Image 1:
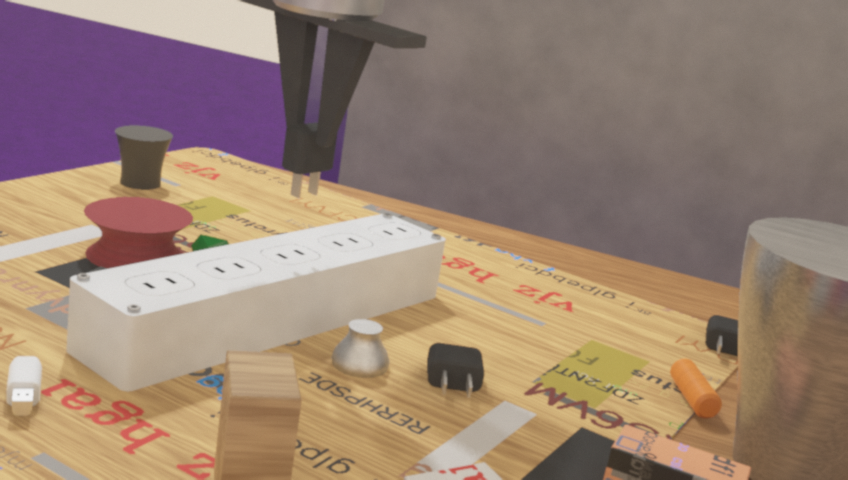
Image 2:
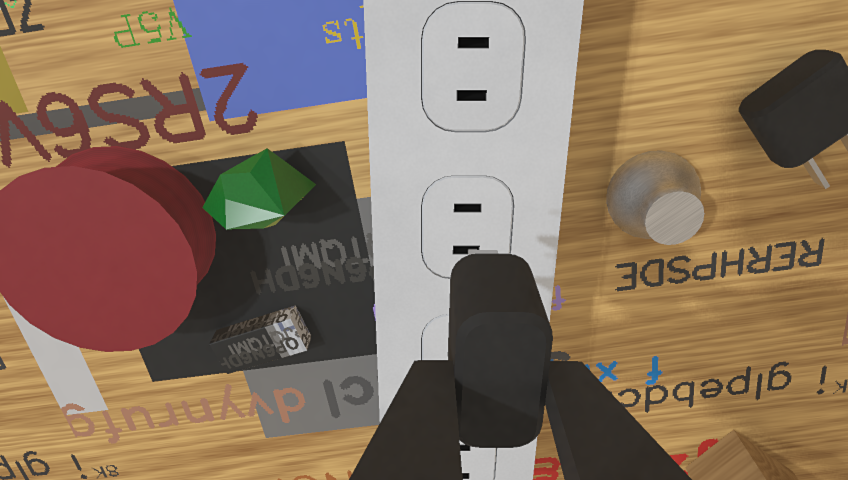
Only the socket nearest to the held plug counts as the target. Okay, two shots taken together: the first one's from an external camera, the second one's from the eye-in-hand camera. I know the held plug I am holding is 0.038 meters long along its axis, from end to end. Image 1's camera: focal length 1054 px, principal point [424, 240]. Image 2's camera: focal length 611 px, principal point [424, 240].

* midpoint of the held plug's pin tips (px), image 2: [481, 277]
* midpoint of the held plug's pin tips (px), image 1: [303, 195]
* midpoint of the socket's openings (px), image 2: [466, 229]
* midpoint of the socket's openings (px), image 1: [290, 254]
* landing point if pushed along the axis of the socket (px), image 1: [296, 253]
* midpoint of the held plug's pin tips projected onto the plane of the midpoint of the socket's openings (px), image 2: [470, 217]
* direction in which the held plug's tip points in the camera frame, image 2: [-0.01, -0.43, 0.90]
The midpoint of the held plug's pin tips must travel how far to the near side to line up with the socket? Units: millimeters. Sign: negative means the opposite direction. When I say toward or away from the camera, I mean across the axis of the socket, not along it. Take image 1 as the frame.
2.1
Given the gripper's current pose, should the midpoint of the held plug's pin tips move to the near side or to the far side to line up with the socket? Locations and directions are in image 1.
near side
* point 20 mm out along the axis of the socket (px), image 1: [294, 220]
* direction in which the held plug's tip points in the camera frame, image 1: [-0.16, 0.93, 0.32]
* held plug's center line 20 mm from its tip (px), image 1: [308, 160]
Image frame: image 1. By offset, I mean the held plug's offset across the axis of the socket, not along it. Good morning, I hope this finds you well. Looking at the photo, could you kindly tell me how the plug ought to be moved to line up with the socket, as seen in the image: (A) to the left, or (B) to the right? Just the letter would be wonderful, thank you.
A
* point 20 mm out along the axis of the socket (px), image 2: [472, 263]
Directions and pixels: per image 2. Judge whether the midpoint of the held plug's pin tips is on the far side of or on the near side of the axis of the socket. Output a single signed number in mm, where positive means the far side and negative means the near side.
-3.4
